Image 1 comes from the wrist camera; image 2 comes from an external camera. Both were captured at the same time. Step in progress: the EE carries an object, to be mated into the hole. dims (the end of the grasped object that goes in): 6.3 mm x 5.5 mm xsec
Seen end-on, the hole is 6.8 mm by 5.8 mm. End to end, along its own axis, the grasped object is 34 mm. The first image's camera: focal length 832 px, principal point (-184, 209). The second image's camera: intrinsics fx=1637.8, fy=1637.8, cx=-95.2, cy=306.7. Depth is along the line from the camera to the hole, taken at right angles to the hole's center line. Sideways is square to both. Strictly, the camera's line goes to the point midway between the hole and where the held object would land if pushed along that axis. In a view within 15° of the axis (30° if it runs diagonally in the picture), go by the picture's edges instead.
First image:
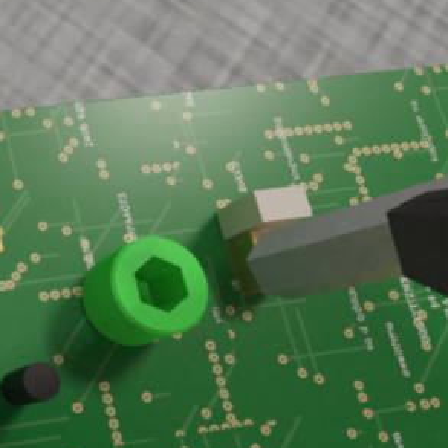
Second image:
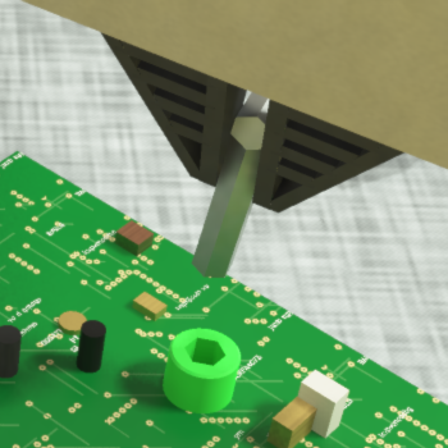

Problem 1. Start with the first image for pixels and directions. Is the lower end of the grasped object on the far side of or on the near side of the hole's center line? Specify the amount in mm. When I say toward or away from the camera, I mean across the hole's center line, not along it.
1.1 mm to the near side
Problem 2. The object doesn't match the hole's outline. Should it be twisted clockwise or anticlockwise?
clockwise
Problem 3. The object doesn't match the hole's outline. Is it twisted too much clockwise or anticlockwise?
anticlockwise
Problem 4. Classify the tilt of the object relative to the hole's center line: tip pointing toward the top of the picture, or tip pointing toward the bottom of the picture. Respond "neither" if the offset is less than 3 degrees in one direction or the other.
up
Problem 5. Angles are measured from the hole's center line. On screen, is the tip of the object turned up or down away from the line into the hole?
up
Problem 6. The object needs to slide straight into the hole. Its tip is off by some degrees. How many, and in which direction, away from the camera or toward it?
6 degrees, toward the camera.
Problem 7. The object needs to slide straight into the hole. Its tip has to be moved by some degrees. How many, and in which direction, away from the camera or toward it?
6 degrees, away from the camera.
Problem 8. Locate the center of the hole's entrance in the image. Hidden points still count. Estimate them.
(161, 284)
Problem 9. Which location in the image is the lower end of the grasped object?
(273, 267)
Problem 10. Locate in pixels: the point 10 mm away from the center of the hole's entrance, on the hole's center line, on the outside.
(208, 263)
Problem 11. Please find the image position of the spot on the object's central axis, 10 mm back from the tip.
(369, 242)
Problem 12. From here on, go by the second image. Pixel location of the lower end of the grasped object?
(211, 265)
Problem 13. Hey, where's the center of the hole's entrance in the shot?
(205, 351)
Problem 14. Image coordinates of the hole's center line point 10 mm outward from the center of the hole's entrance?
(214, 306)
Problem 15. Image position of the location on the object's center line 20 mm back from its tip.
(241, 174)
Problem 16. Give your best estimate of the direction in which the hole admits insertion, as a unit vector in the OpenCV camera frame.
[-0.02, 0.73, 0.69]
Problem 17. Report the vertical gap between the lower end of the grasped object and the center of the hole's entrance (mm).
20.1
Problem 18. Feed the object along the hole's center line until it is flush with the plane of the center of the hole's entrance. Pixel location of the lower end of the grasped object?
(192, 358)
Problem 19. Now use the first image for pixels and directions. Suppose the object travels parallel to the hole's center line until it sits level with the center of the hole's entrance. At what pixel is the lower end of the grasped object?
(164, 308)
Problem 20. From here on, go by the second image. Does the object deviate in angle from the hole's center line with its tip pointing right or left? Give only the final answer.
left
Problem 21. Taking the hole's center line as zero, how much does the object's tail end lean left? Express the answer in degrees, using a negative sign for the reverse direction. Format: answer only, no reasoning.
-5
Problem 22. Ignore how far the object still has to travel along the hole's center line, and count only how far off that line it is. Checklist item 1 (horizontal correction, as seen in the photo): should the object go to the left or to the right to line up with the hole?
Right
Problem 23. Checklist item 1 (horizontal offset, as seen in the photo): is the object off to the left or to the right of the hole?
Left
